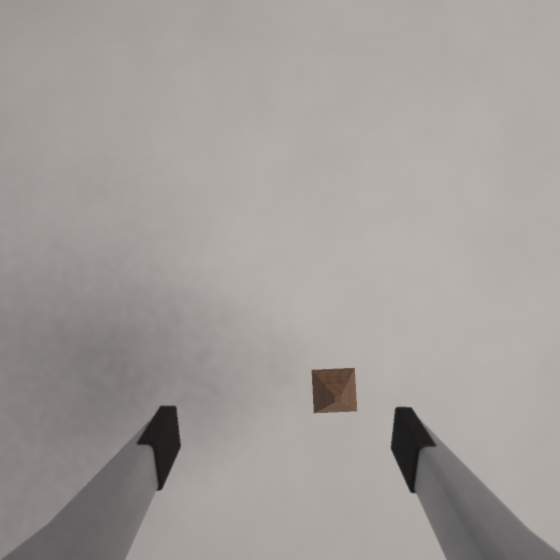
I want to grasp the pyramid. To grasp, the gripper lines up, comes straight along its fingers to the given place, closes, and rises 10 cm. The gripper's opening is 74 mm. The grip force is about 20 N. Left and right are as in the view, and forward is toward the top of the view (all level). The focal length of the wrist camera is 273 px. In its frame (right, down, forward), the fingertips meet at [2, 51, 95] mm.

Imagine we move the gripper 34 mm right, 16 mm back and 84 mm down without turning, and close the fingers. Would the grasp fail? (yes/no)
yes

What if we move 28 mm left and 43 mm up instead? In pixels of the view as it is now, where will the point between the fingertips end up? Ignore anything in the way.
[142, 541]

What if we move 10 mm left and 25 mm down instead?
[261, 396]
